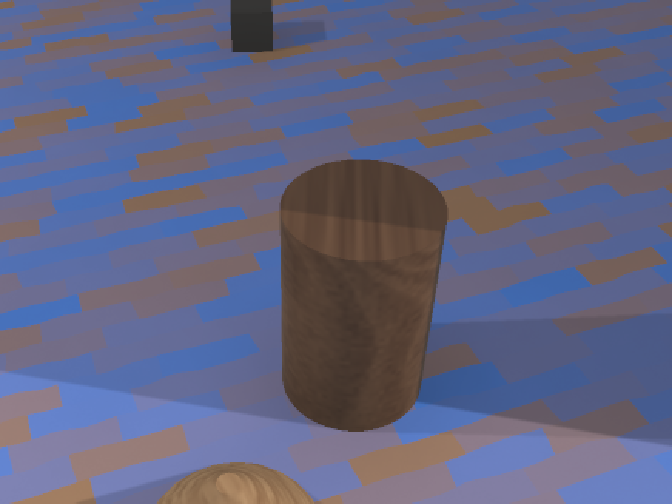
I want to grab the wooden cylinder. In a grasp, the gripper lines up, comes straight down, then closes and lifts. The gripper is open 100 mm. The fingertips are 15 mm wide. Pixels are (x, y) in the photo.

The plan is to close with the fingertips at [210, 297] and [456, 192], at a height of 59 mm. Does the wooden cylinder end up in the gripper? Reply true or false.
true
